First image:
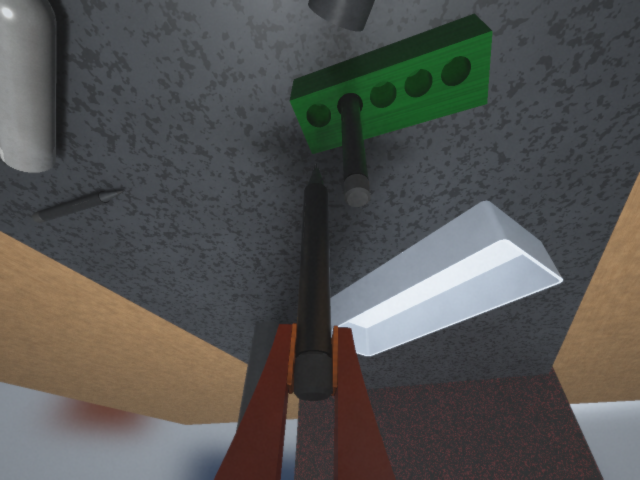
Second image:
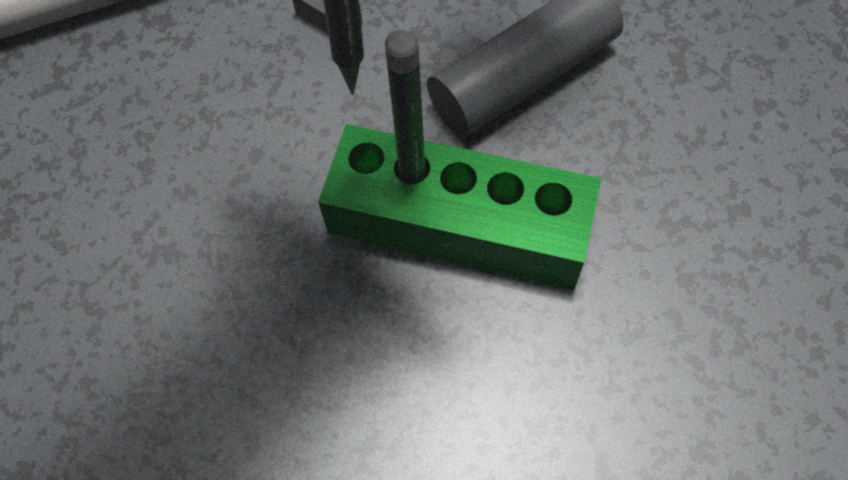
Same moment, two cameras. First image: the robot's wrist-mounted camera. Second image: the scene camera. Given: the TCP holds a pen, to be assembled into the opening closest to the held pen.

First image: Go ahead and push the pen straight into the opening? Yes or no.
Yes. It's lined up and straight, so slide it straight in.
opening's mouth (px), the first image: [318, 115]
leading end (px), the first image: [316, 164]
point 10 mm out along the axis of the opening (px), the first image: [318, 125]
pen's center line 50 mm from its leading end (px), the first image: [315, 245]
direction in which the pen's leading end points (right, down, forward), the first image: [0.00, -0.75, 0.66]
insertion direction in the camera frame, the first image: [0.02, -0.77, 0.64]
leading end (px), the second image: [352, 93]
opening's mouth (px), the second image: [366, 158]
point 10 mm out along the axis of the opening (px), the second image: [363, 144]
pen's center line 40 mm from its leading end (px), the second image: [342, 12]
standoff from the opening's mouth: 0.0431 m
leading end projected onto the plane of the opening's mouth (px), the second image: [364, 159]
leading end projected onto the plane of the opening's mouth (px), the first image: [318, 117]
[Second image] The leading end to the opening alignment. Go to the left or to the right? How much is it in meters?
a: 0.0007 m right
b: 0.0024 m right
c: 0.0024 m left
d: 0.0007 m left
a
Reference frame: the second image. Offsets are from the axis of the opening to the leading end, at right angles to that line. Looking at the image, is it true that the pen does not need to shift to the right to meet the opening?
No
